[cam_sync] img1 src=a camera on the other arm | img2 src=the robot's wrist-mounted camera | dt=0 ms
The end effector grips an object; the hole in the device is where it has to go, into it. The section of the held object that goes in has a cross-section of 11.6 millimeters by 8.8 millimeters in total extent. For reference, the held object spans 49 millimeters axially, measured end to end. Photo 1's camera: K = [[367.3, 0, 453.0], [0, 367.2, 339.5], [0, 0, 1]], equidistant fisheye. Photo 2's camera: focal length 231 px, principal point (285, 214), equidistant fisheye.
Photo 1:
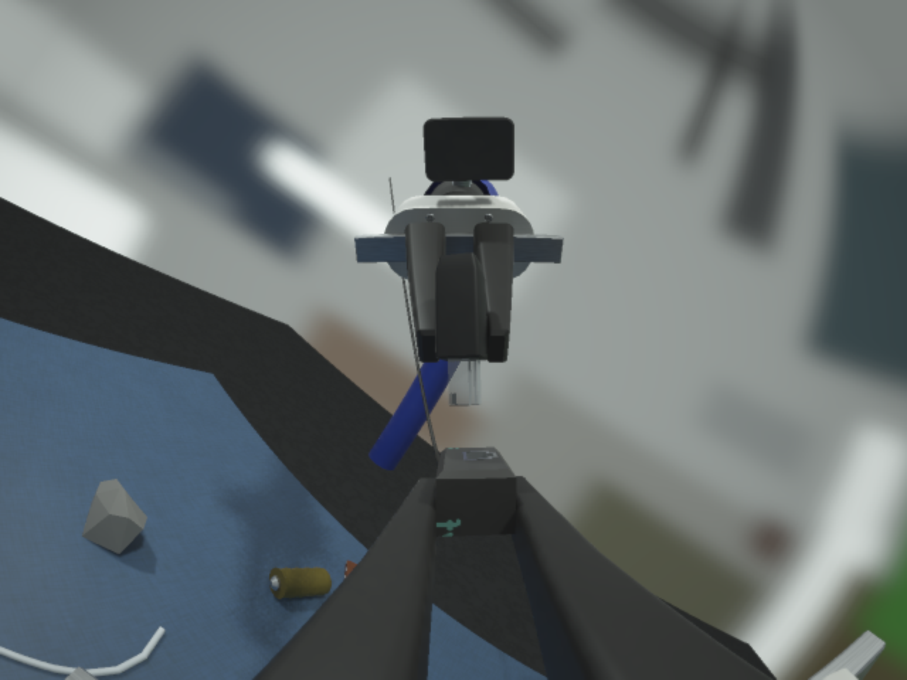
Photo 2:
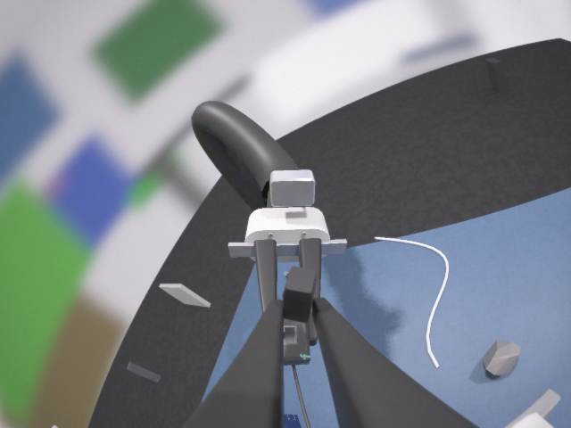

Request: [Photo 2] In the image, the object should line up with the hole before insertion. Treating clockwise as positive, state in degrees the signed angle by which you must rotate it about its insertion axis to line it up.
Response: -15°
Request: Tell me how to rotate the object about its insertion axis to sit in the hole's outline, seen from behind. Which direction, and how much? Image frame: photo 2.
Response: Counterclockwise, 15 degrees
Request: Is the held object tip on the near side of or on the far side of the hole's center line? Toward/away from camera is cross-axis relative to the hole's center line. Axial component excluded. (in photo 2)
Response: far side
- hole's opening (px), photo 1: (476, 455)
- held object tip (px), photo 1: (463, 405)
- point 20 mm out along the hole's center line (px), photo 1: (476, 397)
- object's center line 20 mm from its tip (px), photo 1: (462, 344)
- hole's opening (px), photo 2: (290, 335)
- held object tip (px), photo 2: (297, 318)
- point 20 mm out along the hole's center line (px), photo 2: (290, 325)
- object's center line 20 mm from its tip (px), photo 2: (298, 305)
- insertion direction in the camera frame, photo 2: [0.01, 0.75, 0.66]
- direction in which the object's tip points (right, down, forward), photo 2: [0.01, 0.74, 0.67]
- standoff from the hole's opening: 17.8 mm
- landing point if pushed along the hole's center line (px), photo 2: (296, 328)
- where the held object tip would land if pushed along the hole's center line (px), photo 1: (463, 458)
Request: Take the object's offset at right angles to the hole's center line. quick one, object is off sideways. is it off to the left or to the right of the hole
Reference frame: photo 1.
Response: to the left
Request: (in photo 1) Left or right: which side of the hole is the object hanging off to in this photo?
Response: left
